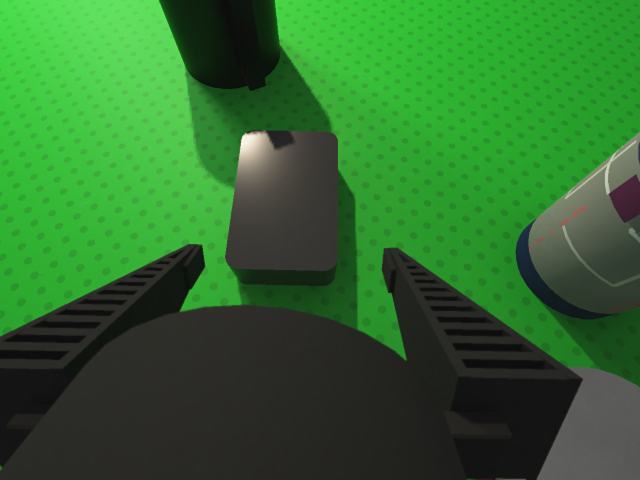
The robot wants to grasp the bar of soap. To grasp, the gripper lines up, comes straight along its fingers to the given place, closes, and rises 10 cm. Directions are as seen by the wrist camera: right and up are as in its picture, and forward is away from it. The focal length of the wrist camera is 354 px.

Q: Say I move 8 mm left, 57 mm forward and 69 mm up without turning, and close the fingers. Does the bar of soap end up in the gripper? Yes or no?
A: No

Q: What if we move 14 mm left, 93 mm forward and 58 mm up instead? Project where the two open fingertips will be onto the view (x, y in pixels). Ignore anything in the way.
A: [227, 163] and [337, 164]

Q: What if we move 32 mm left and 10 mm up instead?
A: [126, 230] and [304, 233]
